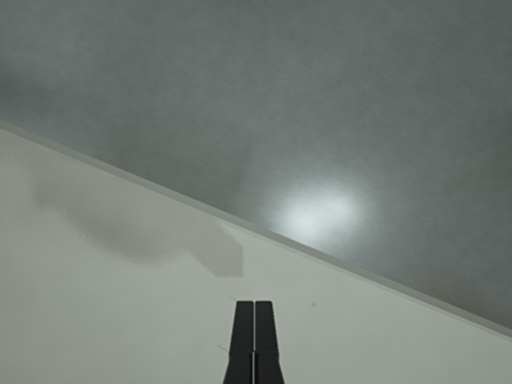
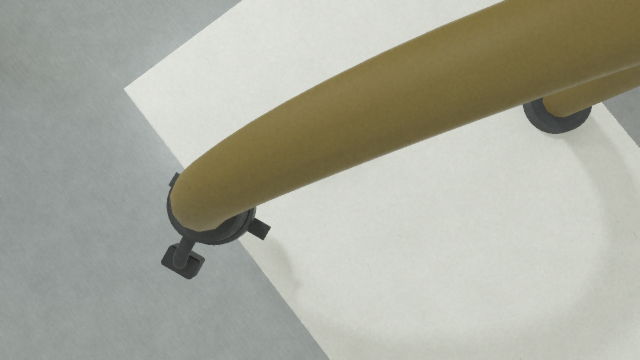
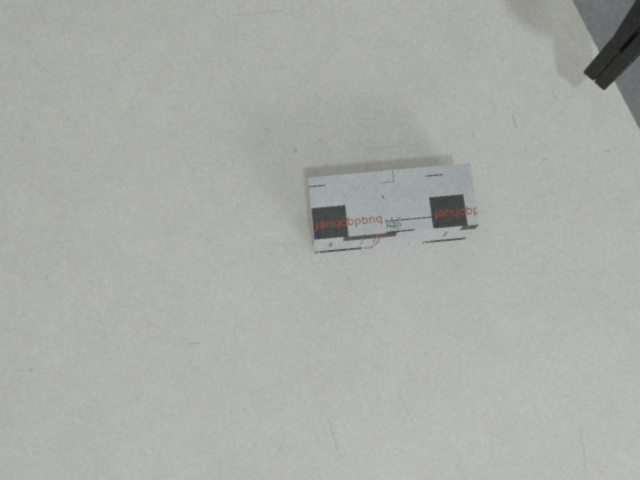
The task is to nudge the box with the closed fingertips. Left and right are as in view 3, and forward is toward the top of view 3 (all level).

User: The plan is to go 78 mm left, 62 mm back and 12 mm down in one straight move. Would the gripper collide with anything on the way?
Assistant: Yes
